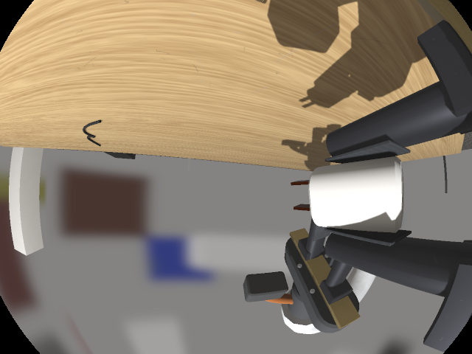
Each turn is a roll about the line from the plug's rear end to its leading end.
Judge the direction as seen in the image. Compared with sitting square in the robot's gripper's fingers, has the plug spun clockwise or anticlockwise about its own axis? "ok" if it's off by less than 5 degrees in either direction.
Anticlockwise
